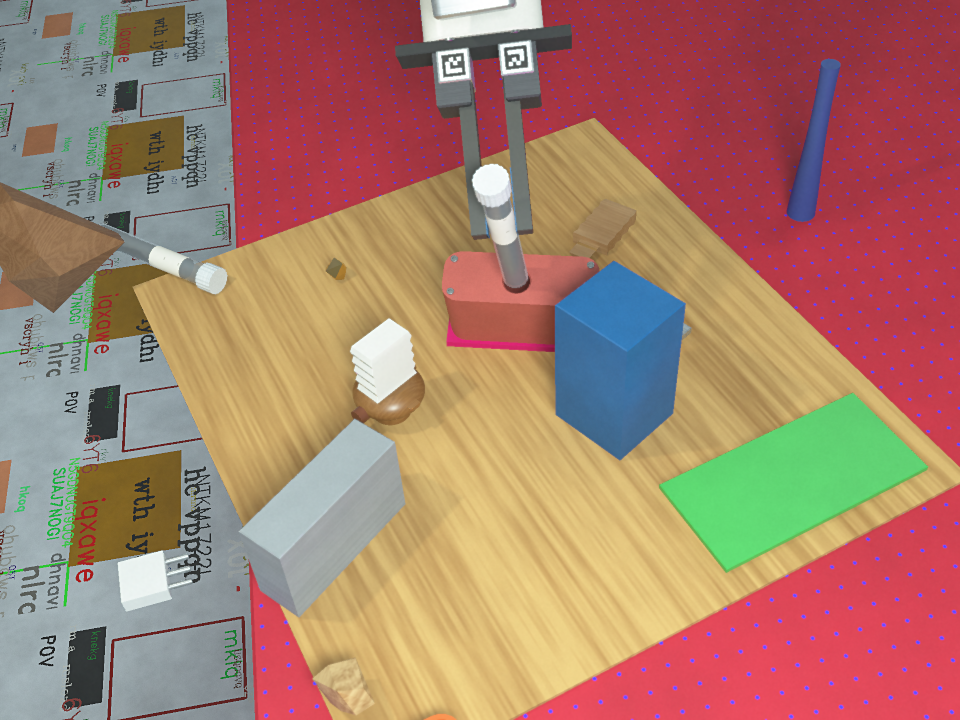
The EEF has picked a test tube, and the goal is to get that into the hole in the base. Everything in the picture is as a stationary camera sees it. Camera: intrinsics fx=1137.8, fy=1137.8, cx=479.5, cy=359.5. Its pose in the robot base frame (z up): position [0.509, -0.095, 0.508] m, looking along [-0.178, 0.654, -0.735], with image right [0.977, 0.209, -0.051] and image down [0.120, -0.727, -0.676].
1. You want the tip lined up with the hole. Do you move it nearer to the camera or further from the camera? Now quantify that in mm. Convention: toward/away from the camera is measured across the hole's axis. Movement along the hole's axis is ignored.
1.7 mm nearer
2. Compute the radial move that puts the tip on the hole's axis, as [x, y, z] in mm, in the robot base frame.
[0.7, -1.5, -0.5]
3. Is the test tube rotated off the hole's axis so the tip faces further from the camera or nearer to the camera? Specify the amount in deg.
1 degree further
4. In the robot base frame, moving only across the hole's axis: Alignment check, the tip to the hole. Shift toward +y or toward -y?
-y
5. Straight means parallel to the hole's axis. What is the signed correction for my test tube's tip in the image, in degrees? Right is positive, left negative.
-4°
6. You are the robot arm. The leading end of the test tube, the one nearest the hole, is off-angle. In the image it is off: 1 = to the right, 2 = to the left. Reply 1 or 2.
1
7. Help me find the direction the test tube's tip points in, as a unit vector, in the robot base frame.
[0.03, 0.34, -0.94]
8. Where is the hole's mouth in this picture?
(516, 280)
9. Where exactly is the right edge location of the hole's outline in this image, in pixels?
(529, 279)
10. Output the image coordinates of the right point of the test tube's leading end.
(527, 275)
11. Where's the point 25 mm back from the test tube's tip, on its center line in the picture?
(510, 256)
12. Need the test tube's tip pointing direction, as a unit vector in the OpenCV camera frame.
[0.15, 0.39, 0.91]
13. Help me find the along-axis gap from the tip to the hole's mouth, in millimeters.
1.0
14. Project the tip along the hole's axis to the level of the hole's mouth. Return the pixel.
(515, 278)
